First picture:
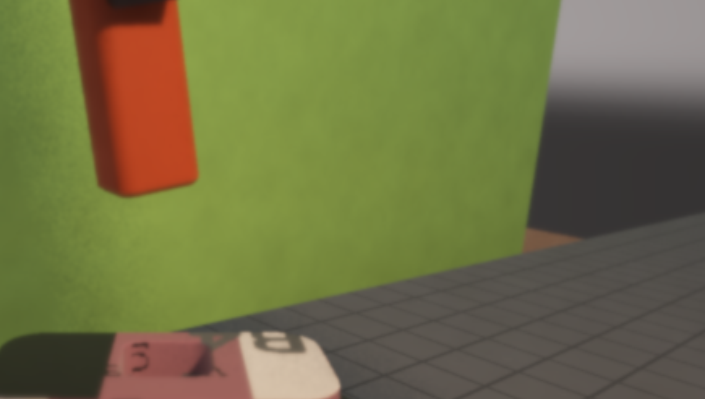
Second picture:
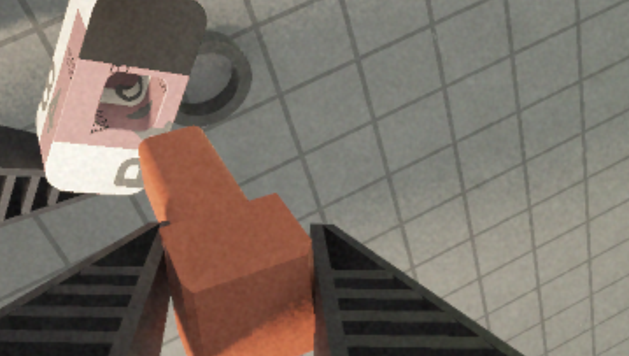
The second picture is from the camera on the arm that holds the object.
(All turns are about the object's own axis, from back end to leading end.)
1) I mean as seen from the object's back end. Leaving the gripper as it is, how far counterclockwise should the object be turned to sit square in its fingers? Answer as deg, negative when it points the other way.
-8
